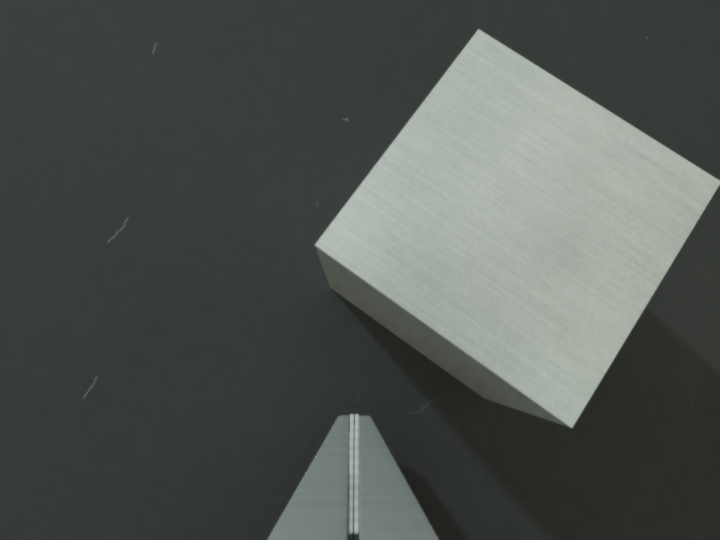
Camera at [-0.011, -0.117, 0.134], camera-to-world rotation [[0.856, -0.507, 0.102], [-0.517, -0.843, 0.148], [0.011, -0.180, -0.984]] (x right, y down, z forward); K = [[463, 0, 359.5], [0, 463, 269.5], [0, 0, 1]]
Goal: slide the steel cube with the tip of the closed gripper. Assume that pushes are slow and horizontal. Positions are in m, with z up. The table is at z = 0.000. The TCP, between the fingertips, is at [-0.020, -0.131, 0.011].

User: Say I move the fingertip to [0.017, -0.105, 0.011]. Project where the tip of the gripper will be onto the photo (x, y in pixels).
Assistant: [422, 260]

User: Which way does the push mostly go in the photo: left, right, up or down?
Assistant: up

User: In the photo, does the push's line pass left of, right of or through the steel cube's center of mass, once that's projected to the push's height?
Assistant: Left of it

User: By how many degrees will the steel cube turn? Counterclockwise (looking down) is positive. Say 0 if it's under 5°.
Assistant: -15
